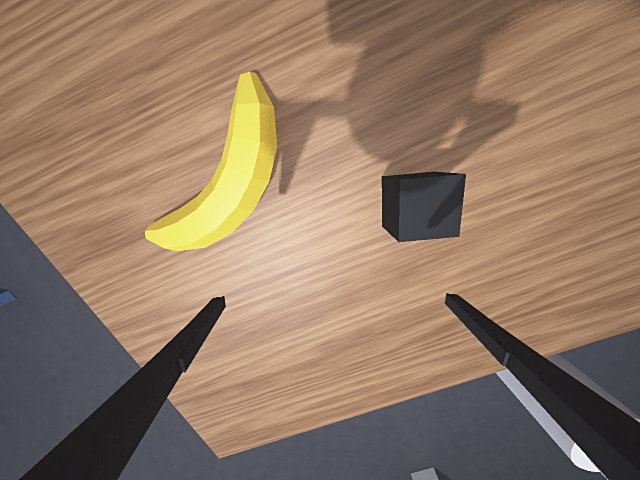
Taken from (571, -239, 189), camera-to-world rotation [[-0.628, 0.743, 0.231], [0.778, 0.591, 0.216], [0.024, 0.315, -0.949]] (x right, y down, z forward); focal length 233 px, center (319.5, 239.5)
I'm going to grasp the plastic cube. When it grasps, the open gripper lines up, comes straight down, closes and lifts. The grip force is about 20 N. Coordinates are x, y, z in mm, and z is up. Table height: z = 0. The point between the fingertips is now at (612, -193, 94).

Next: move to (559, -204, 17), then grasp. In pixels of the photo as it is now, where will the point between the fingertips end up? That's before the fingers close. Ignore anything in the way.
(361, 181)

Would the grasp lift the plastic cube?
No.
